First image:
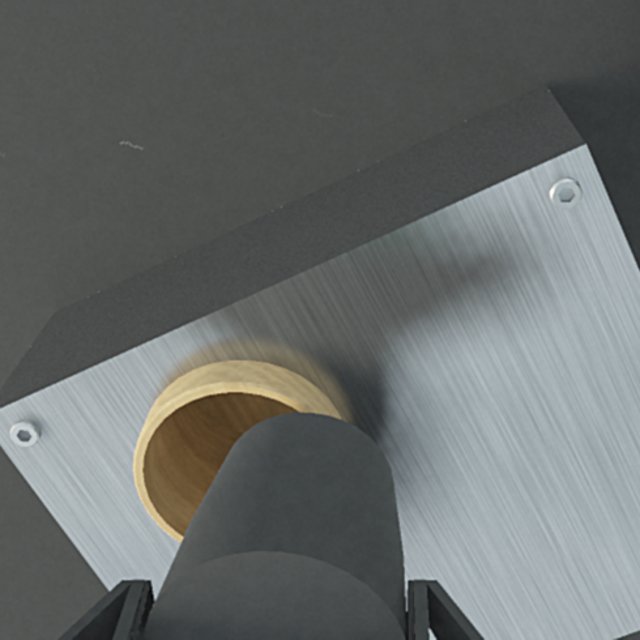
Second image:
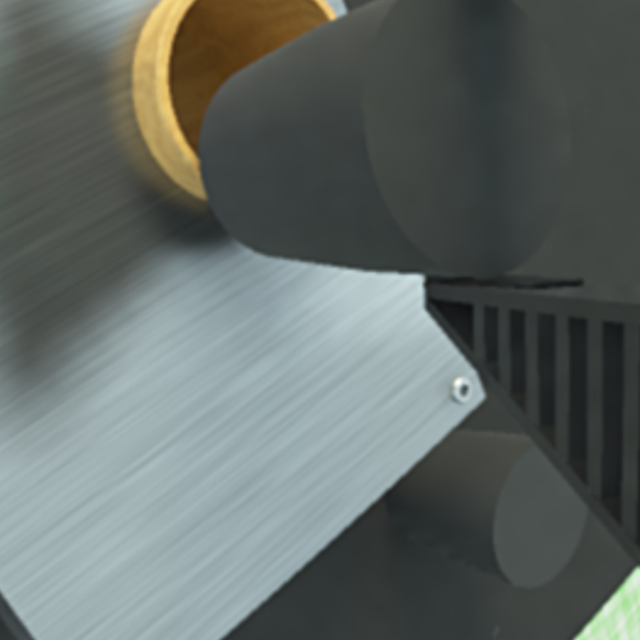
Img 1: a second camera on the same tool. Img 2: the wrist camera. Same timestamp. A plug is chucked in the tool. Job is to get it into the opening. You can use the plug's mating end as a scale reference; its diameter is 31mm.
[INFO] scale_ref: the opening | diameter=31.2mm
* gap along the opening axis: 3.5 mm
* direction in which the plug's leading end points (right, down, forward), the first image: [0.04, -0.38, 0.92]
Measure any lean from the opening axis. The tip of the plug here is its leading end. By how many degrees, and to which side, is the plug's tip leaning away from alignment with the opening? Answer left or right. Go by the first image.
2 degrees, right
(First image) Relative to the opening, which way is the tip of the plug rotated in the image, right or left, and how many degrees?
Right, 2 degrees
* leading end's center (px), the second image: [283, 159]
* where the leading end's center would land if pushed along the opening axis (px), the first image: [309, 473]
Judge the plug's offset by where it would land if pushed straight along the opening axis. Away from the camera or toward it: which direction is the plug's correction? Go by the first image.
Away from the camera.
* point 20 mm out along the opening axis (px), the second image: [357, 60]
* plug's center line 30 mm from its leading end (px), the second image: [441, 130]
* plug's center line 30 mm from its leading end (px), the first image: [281, 625]
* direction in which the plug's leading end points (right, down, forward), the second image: [-0.73, 0.04, 0.68]
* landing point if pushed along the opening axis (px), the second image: [269, 160]
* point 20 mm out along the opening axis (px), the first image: [221, 560]
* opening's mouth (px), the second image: [265, 81]
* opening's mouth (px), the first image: [240, 476]
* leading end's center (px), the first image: [308, 486]
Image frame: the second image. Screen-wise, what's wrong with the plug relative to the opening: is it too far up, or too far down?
It's too far down on the screen.
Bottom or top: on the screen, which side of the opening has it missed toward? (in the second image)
bottom
